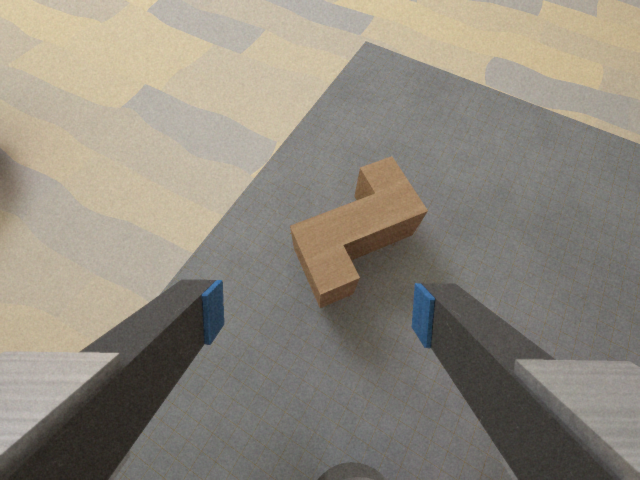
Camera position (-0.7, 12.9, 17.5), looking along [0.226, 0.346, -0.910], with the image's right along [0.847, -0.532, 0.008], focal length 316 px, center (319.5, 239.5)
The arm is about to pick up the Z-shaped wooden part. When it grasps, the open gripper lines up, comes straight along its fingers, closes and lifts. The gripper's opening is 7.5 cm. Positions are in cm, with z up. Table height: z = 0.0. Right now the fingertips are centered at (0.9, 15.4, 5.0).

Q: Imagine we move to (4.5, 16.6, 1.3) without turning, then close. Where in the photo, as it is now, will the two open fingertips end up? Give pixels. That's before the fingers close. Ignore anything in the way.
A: (293, 264) and (431, 266)

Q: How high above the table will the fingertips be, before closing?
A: 1.3 cm

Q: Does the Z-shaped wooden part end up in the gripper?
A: Yes.

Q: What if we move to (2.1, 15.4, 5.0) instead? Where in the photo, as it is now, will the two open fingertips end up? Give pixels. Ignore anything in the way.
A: (251, 286) and (436, 289)

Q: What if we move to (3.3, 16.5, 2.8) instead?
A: (270, 267) and (423, 270)

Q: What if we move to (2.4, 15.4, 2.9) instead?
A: (265, 296) and (425, 298)
